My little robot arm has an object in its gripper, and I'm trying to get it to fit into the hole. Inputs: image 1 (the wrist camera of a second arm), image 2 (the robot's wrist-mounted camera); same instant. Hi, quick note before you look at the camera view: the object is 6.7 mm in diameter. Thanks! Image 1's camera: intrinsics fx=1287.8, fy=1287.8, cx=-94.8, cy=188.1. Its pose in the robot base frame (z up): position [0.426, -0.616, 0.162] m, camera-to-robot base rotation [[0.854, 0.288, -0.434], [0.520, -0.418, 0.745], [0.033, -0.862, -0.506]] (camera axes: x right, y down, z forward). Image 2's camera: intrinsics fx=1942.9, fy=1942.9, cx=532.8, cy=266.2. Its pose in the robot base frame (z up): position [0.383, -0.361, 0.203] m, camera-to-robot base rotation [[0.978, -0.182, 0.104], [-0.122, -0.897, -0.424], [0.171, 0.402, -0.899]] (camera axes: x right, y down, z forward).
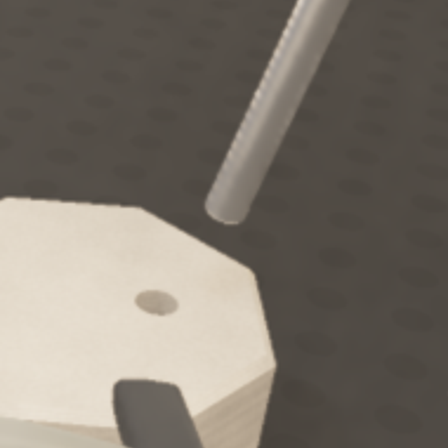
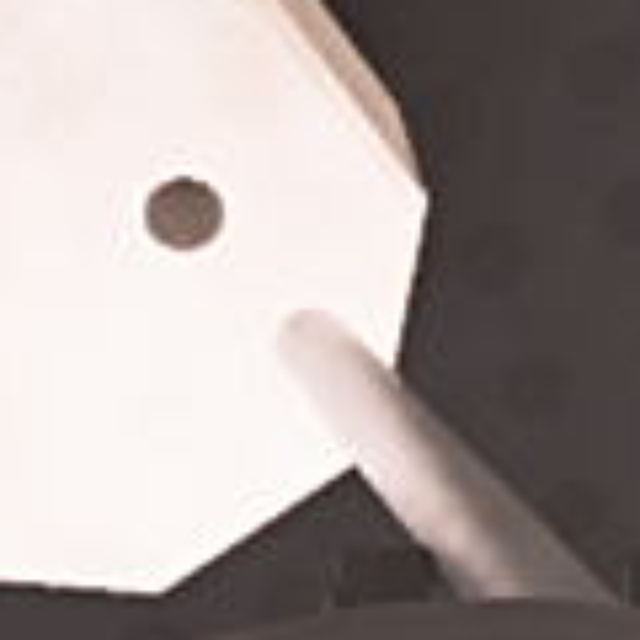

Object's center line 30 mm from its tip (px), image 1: [300, 50]
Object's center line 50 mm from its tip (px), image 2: [505, 562]
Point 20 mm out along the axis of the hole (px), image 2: [186, 303]
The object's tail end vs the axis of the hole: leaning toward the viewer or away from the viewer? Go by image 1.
Away
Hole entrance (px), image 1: [156, 302]
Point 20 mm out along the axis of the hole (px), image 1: [172, 206]
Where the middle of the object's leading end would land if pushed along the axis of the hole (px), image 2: [293, 234]
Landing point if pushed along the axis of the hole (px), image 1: [201, 332]
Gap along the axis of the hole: 23.9 mm
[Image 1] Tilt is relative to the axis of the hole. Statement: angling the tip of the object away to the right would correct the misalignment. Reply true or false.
true
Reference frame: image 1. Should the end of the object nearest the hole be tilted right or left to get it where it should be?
right
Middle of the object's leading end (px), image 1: [223, 213]
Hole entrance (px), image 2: [184, 214]
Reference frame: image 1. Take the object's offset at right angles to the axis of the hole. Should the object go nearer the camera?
No
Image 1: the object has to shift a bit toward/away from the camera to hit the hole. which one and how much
away, 6.4 mm
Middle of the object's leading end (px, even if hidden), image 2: [310, 343]
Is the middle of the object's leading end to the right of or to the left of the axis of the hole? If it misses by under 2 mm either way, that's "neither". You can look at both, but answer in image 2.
Right
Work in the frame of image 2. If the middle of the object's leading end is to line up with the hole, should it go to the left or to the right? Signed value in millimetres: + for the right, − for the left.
-10.1
